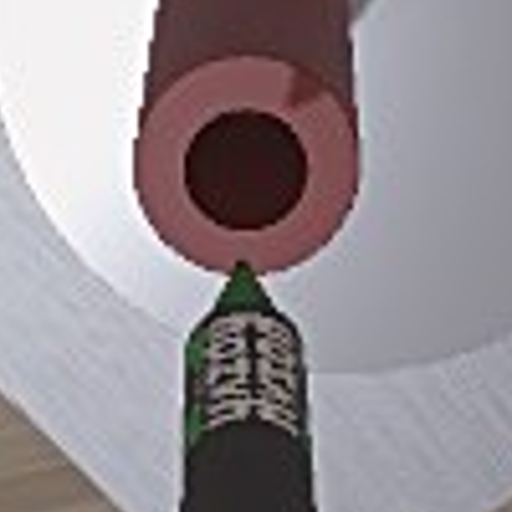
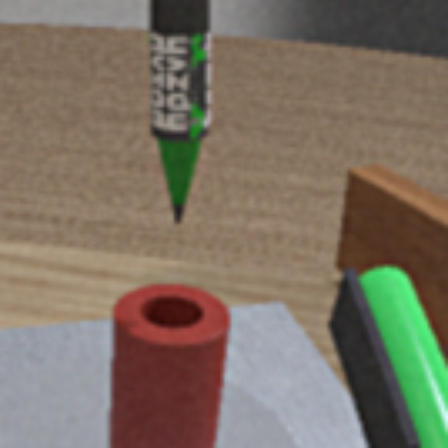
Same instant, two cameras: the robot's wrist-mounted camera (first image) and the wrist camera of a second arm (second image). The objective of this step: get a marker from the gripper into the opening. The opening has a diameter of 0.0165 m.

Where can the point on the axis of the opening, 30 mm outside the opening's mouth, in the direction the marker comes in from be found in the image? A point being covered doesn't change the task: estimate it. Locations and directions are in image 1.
(241, 279)
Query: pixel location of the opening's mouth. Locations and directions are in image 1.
(245, 171)
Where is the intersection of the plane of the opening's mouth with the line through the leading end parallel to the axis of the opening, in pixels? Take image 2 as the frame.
(172, 310)
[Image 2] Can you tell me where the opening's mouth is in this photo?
(171, 311)
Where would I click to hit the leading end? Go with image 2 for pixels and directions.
(178, 222)
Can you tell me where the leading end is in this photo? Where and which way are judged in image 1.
(242, 262)
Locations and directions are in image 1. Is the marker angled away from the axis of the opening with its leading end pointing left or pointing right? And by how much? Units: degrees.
1.7° left
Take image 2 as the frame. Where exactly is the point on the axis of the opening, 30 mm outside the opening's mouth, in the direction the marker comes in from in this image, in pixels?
(178, 202)
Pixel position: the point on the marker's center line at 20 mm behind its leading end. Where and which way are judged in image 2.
(179, 143)
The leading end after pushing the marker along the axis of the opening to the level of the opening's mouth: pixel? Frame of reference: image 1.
(245, 176)
